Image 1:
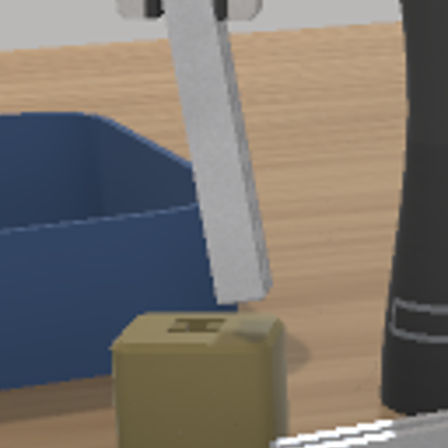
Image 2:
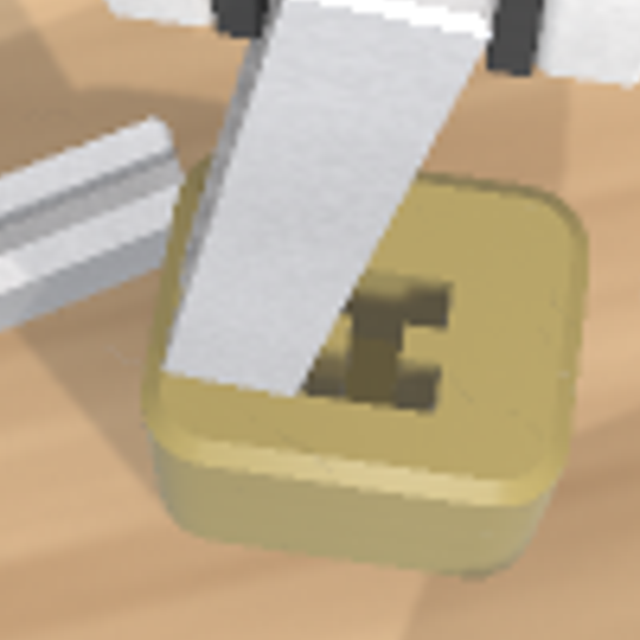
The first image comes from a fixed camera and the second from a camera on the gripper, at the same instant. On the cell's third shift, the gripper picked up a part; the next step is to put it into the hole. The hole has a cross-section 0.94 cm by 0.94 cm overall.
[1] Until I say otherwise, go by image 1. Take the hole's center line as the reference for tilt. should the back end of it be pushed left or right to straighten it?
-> right
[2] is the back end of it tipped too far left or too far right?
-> left
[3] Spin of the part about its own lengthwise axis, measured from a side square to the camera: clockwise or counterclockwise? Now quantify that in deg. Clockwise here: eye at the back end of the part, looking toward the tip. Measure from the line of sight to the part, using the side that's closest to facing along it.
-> Unclear from this view: probably between 30° clockwise and 5° counterclockwise. A closer look or another angle would help.
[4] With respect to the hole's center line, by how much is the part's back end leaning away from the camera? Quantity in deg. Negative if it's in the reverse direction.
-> 1
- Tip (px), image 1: [246, 296]
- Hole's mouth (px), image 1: [196, 325]
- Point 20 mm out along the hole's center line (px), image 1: [191, 218]
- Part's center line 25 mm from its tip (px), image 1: [222, 163]
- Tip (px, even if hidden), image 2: [239, 322]
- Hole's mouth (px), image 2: [376, 337]
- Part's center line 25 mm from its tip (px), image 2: [288, 202]
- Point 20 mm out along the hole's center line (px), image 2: [388, 243]
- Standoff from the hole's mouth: 5 mm
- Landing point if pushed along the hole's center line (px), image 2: [240, 343]
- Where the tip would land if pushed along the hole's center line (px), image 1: [247, 323]
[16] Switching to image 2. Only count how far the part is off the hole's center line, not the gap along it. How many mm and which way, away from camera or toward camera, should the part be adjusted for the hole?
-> 1 mm away from the camera.
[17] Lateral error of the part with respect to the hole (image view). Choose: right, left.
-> Left
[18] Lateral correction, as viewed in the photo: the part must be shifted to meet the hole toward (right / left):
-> Right
